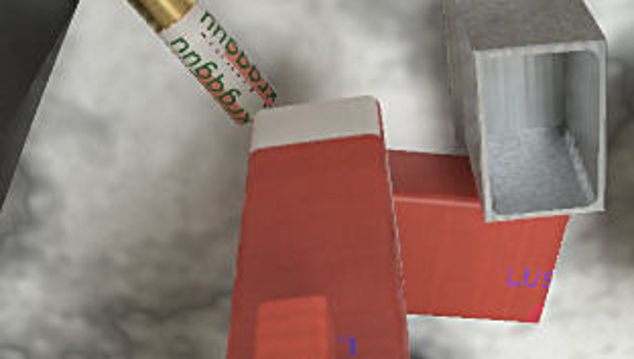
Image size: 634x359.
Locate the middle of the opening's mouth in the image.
(543, 136)
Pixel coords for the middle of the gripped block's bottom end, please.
(329, 188)
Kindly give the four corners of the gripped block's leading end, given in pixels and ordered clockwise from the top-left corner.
(251, 110), (378, 93), (400, 259), (287, 273)
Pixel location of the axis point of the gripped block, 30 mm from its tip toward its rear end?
(331, 307)
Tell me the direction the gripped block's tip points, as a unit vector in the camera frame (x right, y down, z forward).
[0.00, -0.69, 0.72]
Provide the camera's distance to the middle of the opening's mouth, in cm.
17.4 cm
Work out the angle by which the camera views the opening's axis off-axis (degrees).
31°
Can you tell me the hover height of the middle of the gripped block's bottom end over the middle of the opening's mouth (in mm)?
16.3 mm
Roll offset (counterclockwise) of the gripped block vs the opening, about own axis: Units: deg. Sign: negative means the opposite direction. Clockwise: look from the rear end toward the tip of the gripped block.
0
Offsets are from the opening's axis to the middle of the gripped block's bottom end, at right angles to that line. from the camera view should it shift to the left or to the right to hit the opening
to the right
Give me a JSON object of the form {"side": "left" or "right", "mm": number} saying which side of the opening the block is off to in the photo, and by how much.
{"side": "left", "mm": 36.4}
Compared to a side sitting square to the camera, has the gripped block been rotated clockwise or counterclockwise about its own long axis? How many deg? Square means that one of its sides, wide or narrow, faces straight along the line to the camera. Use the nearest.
counterclockwise, 8°
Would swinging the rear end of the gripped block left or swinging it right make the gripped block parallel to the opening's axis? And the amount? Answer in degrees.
0°
